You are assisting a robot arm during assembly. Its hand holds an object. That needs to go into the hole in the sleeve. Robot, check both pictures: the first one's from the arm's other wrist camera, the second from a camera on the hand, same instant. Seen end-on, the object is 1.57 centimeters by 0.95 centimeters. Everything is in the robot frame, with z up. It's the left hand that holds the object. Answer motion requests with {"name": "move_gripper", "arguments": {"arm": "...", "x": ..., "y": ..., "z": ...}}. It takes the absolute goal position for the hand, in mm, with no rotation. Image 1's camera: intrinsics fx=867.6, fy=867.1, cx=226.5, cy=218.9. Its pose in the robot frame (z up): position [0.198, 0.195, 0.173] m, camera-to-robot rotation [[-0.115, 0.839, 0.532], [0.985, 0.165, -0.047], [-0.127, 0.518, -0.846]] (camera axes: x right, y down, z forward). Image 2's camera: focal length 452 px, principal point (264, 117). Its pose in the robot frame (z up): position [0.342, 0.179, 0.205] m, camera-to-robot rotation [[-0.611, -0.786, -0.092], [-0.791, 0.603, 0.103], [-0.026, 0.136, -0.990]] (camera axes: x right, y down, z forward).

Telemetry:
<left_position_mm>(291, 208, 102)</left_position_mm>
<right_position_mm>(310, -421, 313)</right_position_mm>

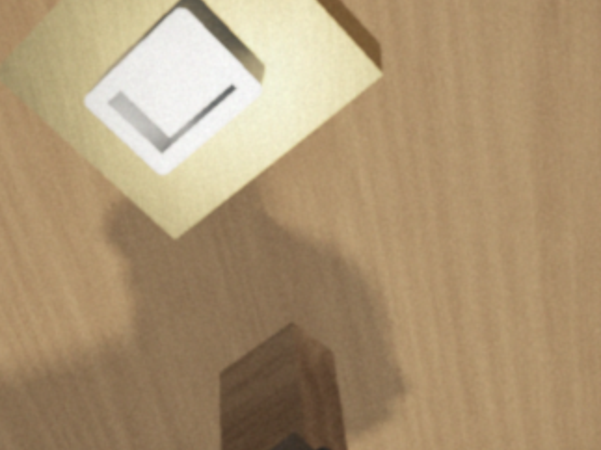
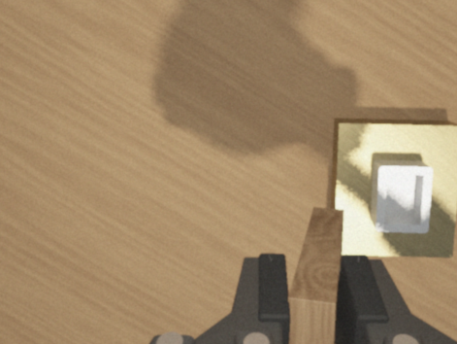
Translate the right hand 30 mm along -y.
{"name": "move_gripper", "arguments": {"arm": "right", "x": 310, "y": -451, "z": 313}}
